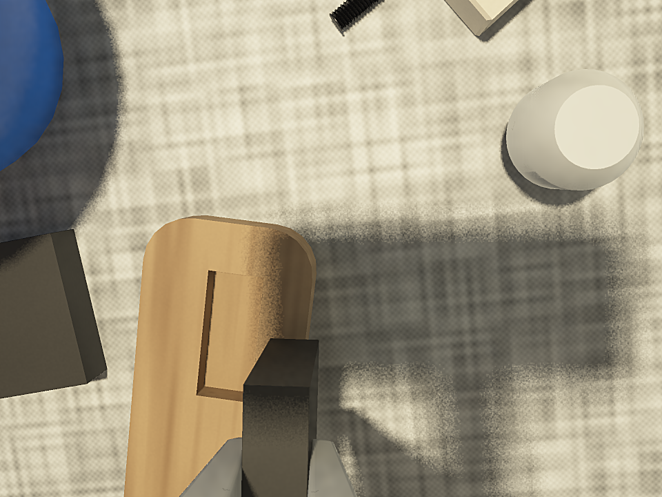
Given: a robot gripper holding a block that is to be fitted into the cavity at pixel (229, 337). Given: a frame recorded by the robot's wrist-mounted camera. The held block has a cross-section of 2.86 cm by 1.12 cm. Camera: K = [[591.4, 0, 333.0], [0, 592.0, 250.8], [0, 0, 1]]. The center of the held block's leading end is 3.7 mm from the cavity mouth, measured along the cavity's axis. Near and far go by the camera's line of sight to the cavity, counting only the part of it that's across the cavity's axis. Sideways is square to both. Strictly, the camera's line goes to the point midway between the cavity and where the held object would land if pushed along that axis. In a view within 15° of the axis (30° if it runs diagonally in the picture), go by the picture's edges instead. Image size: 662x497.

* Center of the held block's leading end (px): (293, 400)
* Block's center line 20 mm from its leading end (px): (284, 432)
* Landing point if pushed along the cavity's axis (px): (295, 394)
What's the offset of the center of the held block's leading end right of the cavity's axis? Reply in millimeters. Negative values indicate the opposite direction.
+20.1
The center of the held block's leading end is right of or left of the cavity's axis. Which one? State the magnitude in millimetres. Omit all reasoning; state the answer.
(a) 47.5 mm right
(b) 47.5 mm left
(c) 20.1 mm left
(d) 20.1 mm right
d
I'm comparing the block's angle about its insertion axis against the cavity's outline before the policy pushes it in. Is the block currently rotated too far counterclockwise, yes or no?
Yes.
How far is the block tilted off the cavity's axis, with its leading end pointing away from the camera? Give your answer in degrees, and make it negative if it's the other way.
+4.1
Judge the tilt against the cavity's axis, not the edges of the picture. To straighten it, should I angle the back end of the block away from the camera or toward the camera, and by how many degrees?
Away from the camera, 4.1 degrees
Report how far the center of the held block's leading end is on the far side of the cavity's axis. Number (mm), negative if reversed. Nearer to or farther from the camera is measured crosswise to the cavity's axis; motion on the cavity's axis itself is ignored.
+4.5
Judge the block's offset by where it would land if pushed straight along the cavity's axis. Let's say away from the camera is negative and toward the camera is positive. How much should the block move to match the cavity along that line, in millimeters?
+4.5 mm
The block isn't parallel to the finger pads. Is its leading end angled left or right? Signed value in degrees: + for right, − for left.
+1.3
